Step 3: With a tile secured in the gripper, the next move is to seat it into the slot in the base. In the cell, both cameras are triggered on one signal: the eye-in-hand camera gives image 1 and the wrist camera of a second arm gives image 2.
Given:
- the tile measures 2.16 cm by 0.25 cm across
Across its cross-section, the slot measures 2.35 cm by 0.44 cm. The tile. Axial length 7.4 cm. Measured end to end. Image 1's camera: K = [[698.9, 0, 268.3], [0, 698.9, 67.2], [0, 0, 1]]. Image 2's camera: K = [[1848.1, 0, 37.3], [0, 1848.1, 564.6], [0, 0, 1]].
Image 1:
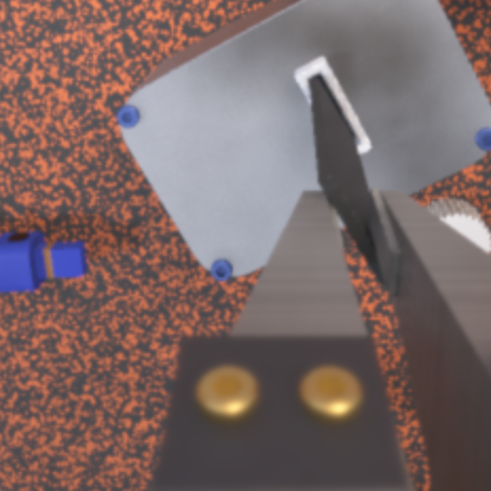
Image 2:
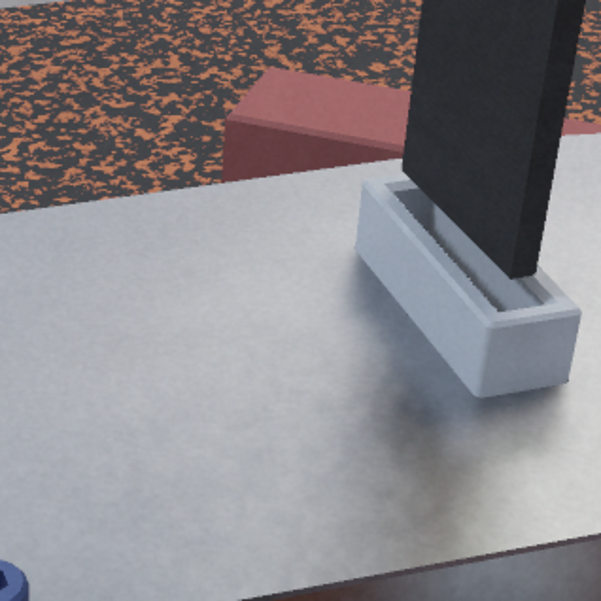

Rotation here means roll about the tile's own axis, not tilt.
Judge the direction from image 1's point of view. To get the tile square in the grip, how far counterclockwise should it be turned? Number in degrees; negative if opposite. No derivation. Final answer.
-31
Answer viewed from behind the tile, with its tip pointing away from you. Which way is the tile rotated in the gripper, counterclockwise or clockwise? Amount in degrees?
Counterclockwise, 31°
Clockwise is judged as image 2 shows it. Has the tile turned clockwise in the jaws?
No
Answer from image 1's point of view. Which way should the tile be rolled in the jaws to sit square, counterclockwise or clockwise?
Clockwise
